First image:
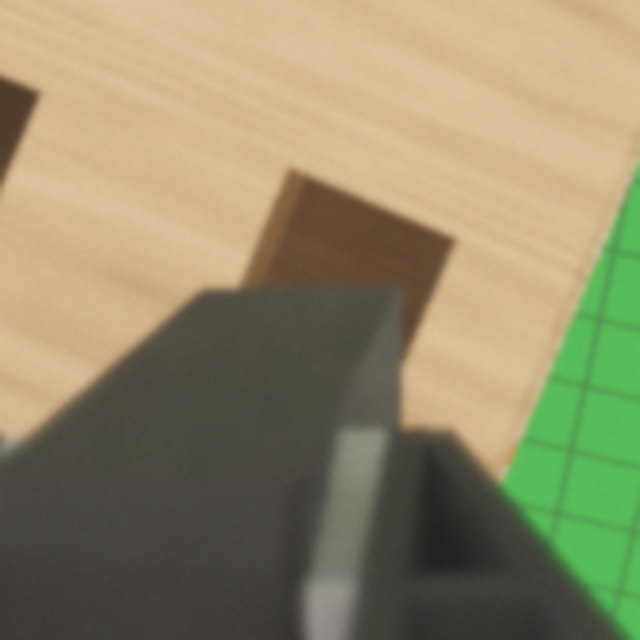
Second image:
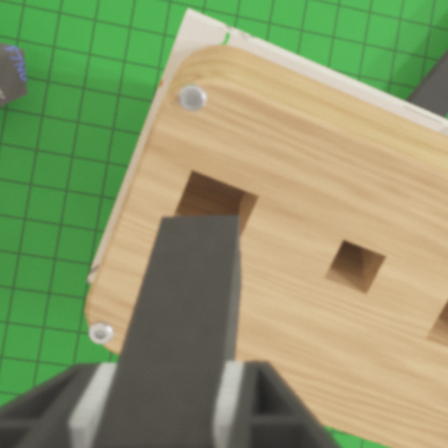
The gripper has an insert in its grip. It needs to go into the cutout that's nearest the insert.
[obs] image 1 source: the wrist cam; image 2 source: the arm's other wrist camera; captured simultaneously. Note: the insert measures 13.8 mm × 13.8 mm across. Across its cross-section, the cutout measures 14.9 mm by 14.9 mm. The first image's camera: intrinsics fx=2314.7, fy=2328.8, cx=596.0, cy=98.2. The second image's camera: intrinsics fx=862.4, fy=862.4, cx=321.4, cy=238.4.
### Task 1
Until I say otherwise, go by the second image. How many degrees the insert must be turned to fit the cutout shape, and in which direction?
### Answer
23.7° clockwise

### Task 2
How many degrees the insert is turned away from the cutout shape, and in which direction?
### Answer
23.7° counterclockwise

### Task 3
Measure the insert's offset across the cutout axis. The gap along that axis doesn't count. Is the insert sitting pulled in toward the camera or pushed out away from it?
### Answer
Pulled in toward the camera, 4 mm.

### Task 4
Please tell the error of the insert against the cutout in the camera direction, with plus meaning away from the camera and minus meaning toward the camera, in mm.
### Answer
-4 mm

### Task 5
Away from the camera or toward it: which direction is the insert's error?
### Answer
Toward the camera.
